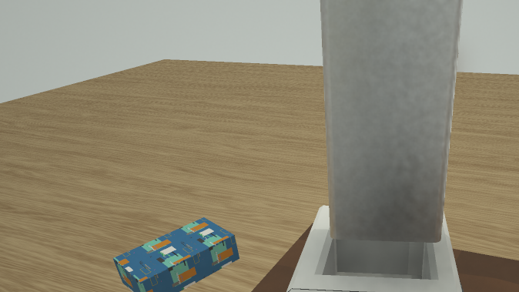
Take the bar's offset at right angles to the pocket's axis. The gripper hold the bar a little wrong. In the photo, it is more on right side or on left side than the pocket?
Right side

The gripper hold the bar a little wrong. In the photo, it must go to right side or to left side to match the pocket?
Left side

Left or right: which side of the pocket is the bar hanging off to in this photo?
right
